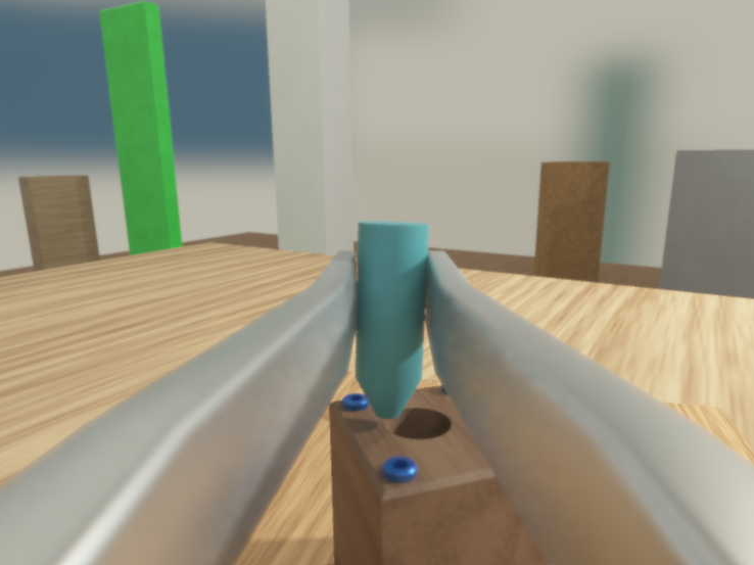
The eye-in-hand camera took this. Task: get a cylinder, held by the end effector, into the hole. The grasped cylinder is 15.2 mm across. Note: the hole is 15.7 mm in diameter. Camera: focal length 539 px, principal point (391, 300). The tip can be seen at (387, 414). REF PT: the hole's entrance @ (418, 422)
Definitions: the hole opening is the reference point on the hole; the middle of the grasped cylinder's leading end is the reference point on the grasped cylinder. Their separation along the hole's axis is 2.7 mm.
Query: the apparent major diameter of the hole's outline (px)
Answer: 67
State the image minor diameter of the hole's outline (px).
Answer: 32
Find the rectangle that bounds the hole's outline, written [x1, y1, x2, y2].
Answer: [384, 407, 451, 439]
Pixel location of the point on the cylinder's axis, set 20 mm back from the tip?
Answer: (390, 329)
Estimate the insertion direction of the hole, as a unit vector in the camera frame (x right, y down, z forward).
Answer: [0.00, 0.97, 0.25]
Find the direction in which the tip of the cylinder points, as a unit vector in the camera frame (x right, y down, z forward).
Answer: [-0.03, 0.98, 0.18]
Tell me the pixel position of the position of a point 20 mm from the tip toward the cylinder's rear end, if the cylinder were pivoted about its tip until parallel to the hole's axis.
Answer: (387, 331)
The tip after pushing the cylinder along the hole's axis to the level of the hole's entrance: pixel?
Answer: (387, 425)
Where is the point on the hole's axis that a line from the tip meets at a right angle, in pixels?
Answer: (418, 412)
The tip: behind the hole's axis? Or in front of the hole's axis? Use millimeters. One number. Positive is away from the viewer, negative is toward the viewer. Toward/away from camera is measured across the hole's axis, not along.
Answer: -1
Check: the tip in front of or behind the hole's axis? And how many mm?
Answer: 1 mm in front
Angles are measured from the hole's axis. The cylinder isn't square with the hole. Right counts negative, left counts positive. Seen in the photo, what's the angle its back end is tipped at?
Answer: -2°
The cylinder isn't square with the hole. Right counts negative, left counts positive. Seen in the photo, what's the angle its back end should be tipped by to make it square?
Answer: 2°
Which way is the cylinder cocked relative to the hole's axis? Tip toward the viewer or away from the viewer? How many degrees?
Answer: 4 degrees toward
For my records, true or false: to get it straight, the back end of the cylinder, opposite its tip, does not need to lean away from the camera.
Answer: True
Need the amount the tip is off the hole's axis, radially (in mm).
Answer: 7
